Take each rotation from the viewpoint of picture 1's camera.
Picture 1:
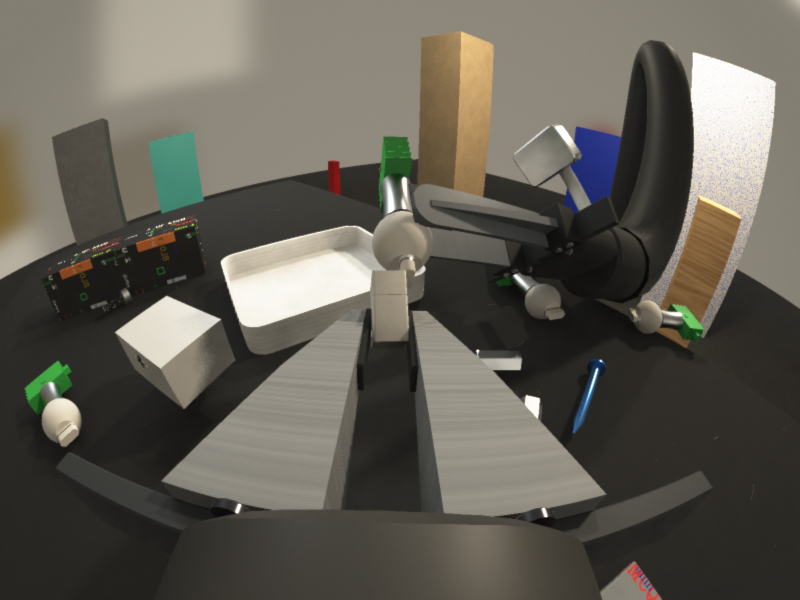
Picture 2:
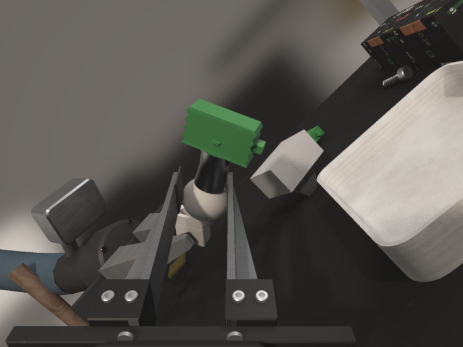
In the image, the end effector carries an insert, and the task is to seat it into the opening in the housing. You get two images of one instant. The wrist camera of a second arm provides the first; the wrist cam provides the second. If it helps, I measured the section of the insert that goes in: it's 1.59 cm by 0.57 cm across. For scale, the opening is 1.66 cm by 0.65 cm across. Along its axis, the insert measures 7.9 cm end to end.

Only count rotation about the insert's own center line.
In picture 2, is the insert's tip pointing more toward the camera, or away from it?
away
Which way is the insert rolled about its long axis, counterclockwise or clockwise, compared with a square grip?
counterclockwise
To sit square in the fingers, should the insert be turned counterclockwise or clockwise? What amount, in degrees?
clockwise, 20 degrees
